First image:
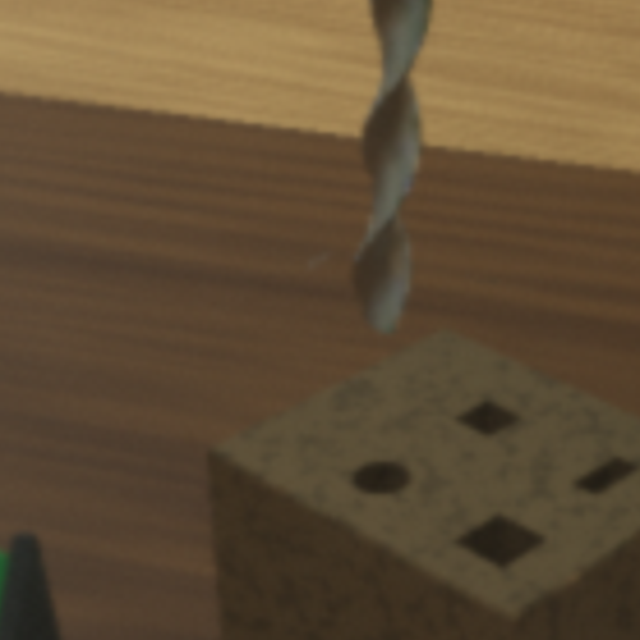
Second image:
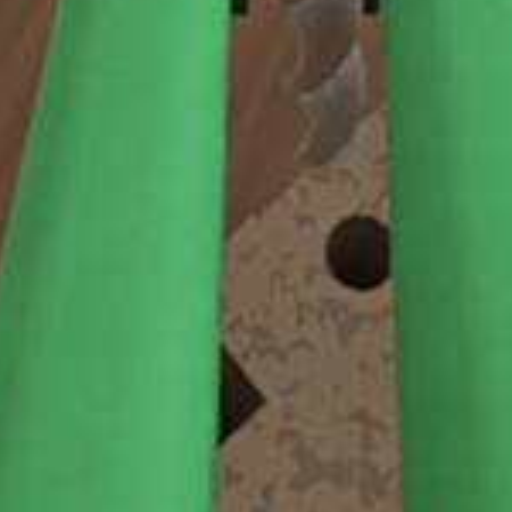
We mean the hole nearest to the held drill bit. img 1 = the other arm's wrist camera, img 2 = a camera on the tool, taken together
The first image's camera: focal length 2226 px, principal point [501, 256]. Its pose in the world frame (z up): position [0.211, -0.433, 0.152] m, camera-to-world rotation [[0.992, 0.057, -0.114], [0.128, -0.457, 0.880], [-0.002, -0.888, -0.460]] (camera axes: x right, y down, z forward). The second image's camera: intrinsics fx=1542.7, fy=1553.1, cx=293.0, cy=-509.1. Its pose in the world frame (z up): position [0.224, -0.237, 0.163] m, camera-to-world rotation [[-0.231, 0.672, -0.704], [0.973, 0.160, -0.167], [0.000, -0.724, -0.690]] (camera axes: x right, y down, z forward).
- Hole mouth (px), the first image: [381, 477]
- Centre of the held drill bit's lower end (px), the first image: [378, 319]
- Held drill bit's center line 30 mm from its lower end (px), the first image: [398, 38]
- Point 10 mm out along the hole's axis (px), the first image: [379, 394]
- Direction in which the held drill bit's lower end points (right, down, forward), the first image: [-0.09, 0.87, 0.49]
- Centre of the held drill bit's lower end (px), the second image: [328, 147]
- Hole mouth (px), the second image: [361, 252]
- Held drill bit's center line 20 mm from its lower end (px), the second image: [320, 42]
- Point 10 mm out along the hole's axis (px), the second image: [364, 204]
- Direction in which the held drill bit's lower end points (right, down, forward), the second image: [0.04, 0.66, 0.75]
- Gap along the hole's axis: 20.5 mm
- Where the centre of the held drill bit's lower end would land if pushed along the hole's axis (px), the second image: [324, 252]
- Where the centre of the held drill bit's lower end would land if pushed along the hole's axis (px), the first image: [383, 494]

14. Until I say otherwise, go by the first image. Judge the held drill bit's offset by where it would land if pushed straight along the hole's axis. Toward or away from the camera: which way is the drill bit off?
Toward the camera

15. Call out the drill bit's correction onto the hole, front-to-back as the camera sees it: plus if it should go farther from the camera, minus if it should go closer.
+3.1 mm

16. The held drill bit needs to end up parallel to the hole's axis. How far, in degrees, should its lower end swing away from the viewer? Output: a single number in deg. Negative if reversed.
-2.2

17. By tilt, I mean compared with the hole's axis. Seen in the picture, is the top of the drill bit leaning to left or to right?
right

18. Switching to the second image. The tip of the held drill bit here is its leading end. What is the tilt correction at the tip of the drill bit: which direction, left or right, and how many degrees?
Left, 2.0°

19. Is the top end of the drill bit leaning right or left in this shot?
Left.

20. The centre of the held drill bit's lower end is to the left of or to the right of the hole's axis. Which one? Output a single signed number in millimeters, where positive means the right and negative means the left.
-3.1
